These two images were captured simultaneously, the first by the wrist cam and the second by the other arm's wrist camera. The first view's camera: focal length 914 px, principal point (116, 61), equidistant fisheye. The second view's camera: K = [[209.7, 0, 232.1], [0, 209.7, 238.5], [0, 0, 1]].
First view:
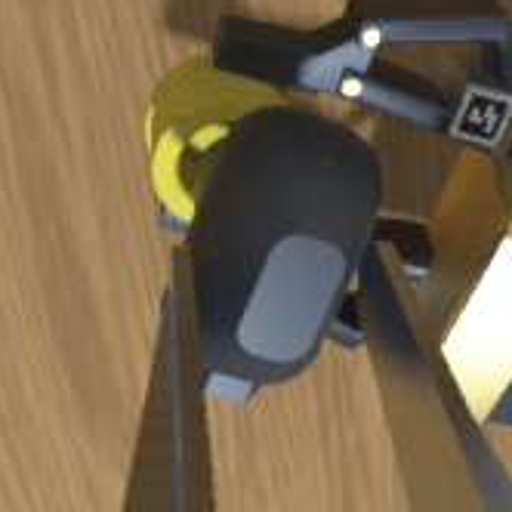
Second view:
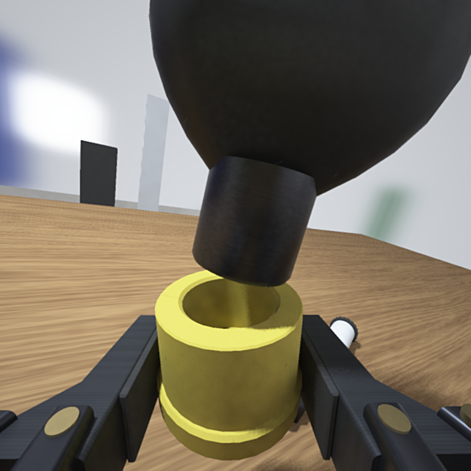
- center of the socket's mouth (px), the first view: (227, 168)
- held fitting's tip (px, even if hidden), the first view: (240, 180)
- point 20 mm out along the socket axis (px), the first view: (234, 209)
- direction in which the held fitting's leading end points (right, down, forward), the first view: [0.00, -0.17, 0.99]
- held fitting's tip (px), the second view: (240, 264)
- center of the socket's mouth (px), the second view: (229, 295)
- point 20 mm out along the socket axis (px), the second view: (229, 226)
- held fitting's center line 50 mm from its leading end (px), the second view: (297, 50)
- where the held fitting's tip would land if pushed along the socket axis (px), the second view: (240, 298)
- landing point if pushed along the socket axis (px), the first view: (236, 160)
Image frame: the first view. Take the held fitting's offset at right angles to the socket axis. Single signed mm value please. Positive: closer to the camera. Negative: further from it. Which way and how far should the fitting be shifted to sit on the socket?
-1.7
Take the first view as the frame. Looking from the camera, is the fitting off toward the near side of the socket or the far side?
Near side
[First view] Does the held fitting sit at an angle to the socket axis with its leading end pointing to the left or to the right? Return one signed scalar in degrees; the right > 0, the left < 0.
-4
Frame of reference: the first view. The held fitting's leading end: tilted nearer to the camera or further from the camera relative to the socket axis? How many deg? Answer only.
further, 14°
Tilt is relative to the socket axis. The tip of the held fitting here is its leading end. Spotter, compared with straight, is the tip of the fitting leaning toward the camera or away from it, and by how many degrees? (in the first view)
Away from the camera, 14°
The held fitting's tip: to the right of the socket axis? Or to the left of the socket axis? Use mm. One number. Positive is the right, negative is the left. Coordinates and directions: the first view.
2.9
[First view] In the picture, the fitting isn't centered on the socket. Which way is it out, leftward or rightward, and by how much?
Rightward, 2.9 mm
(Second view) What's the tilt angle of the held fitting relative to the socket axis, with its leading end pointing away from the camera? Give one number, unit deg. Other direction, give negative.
-3
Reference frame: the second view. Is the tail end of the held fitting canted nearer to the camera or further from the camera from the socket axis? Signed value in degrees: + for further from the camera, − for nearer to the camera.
3
